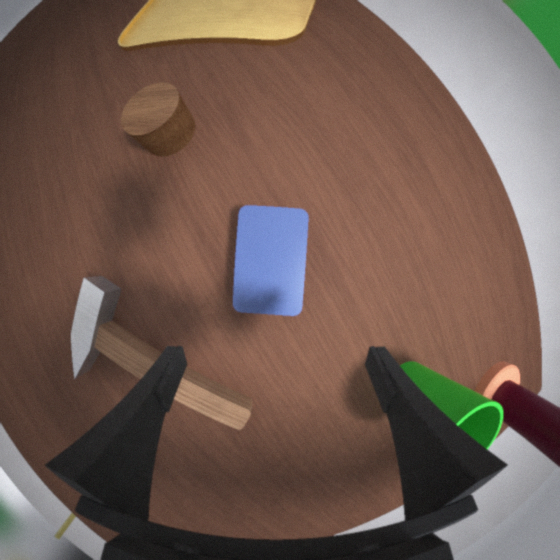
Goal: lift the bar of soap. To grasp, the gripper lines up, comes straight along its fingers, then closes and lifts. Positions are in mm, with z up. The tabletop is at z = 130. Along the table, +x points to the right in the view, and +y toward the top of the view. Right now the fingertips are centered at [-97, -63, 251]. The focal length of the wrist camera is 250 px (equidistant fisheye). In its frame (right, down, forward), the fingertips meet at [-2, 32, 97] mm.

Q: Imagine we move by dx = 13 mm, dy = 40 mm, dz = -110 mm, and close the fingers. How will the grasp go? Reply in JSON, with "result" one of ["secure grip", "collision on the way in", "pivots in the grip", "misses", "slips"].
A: {"result": "collision on the way in"}

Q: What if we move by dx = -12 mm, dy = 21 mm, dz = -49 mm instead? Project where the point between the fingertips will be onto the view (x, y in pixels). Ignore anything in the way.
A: [255, 293]

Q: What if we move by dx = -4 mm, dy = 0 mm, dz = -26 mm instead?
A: [267, 339]

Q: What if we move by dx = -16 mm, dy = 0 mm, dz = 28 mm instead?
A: [223, 391]

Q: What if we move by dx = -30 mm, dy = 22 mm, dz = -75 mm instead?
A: [232, 285]

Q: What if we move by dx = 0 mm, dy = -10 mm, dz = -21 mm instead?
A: [276, 360]

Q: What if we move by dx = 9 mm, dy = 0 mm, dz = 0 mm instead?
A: [298, 358]

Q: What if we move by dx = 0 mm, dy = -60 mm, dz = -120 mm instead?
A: [276, 370]

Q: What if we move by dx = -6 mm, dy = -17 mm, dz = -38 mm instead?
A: [266, 361]
